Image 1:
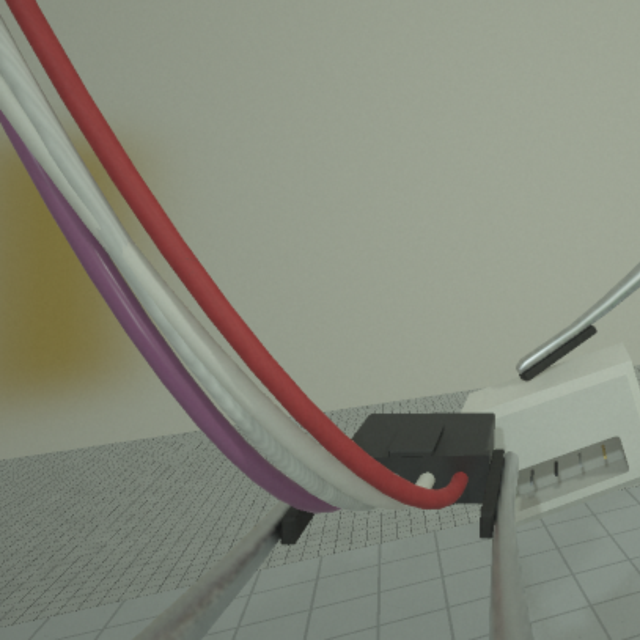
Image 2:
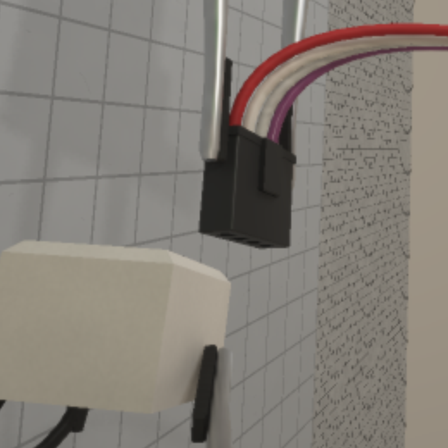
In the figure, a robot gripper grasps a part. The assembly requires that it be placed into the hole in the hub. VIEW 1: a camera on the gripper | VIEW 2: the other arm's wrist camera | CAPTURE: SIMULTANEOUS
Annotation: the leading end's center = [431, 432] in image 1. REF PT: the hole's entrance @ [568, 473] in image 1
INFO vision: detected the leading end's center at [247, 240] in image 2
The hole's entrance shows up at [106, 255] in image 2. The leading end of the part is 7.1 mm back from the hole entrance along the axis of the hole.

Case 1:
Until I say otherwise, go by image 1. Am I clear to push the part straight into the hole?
No. Tilt the part's back end 3° toward the viewer, pivoting on its leading end. Turn it 19° anticlockwise, as seen from its back end. Move the part 32 mm to the right and 7 mm away from the viewer. Then slide it straight in.
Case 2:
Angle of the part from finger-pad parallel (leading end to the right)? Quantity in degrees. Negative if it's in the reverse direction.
0
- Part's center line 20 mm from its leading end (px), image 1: [412, 476]
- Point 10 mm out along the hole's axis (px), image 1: [569, 492]
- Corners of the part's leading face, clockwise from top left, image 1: [367, 413], [495, 411], [494, 450], [366, 452]
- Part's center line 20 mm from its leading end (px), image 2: [252, 151]
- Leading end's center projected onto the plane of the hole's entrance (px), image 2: [243, 274]
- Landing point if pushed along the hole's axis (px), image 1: [437, 421]
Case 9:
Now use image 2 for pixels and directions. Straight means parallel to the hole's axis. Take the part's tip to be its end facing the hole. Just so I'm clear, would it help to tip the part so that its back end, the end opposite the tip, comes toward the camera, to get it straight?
Yes
